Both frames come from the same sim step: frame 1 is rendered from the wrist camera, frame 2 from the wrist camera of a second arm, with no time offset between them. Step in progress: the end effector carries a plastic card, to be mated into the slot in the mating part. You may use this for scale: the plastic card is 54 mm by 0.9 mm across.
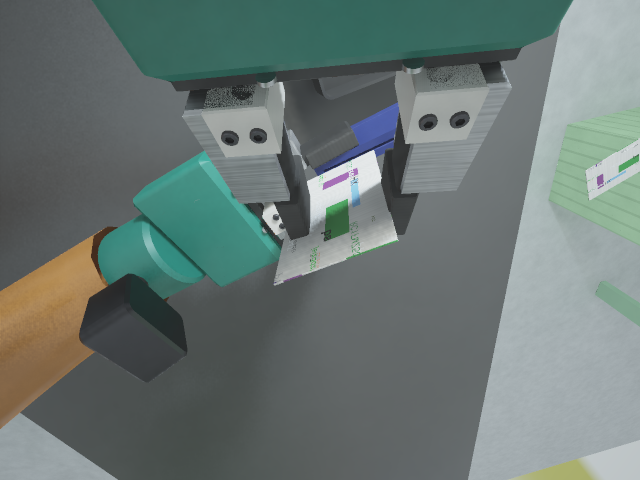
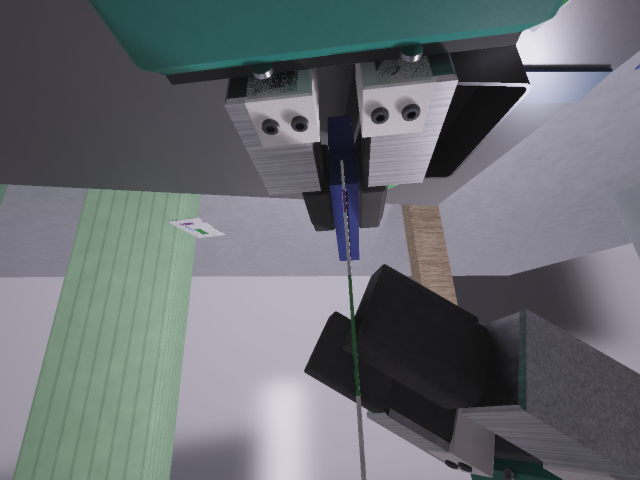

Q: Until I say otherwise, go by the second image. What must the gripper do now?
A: Move the plastic card 20.5 mm away from the viewer. Then push it straight in.

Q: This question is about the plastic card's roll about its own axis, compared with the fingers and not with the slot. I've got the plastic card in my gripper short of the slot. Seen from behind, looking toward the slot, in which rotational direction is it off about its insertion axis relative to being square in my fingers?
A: Counter-clockwise

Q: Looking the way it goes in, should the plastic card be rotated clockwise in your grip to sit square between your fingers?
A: Yes

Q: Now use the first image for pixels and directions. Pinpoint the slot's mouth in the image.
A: (363, 153)

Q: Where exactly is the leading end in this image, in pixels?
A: (333, 169)

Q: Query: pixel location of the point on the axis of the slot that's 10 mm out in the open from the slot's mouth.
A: (364, 160)

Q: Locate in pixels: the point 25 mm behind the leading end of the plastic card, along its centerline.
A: (333, 188)

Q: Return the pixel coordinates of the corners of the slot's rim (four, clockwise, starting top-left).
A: (324, 170), (405, 132), (405, 134), (325, 172)

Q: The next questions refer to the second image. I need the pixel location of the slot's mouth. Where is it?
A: (347, 229)

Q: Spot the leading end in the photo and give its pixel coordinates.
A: (345, 208)

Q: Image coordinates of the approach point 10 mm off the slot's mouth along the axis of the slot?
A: (348, 247)

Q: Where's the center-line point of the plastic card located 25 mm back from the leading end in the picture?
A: (349, 261)

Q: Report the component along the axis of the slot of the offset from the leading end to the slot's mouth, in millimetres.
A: 2.7 mm

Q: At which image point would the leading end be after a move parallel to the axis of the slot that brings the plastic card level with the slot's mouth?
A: (345, 203)

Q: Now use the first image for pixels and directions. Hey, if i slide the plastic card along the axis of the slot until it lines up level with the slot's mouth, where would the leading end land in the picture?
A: (333, 167)

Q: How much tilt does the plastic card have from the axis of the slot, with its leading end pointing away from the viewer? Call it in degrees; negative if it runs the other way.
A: 0
